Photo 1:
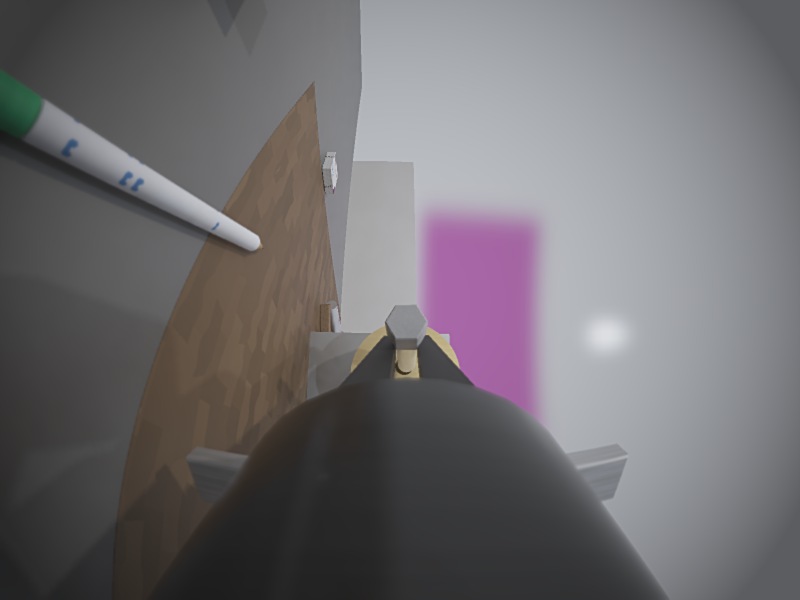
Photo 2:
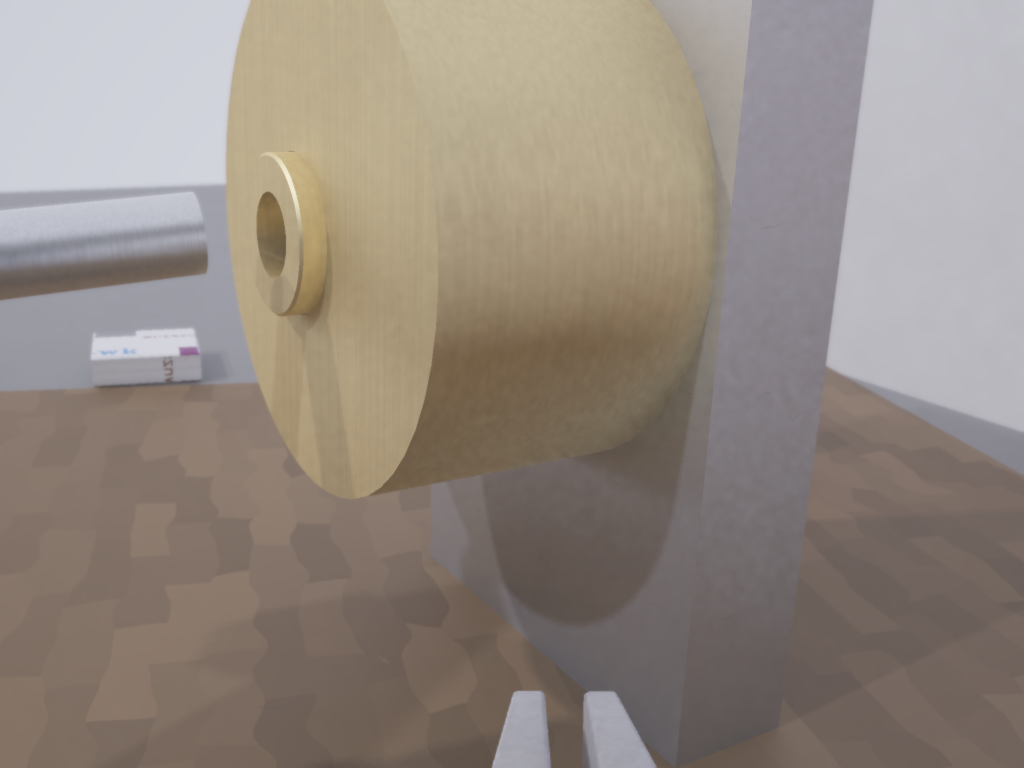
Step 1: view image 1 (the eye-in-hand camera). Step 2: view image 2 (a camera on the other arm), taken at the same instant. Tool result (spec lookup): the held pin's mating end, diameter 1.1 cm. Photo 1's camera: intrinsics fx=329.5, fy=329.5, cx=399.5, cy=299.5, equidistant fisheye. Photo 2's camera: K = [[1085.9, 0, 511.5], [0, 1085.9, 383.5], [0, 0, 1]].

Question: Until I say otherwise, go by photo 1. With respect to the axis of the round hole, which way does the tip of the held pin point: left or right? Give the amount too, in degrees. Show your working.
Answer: Tip at [406, 363]
50 mm back along its center line: [406, 338]
If it were straight, that would be at [414, 347]
The difference has a component of 8.0 px left
At about 2.06 px/mm, that's 8.0 / 2.06 = 3.9 mm
Its back end leans asin(3.9 / 50) = 4° that way, so its tip points right
Final answer: Right, 4 degrees

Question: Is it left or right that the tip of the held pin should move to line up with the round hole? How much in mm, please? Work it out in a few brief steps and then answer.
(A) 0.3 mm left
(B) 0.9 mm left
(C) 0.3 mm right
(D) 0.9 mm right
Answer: Tip at [406, 363], round hole at [404, 366]
Gap along the axis ≈ 10.1 mm
Pushed straight in, it lands at [405, 366]
Its miss has a component of 1.3 px right
Scale that way ≈ 1.52 px/mm
Offset = 1.3 / 1.52 = 0.9 mm
Final answer: B

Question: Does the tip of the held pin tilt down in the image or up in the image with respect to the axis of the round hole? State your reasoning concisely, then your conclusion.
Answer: Tip at [406, 363]
50 mm back along its center line: [406, 338]
If it were straight, that would be at [414, 347]
The difference has a component of 9.2 px up in the image
At about 2.01 px/mm, that's 9.2 / 2.01 = 4.6 mm
Its back end leans asin(4.6 / 50) = 5° that way, so its tip points down in the image
Final answer: Down
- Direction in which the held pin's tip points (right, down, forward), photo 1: [0.02, 0.43, 0.90]
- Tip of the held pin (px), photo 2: [198, 233]
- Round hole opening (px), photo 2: [270, 235]
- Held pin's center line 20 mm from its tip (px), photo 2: [37, 251]
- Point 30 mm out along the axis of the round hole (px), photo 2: [38, 248]
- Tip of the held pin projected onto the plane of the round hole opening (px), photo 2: [270, 229]
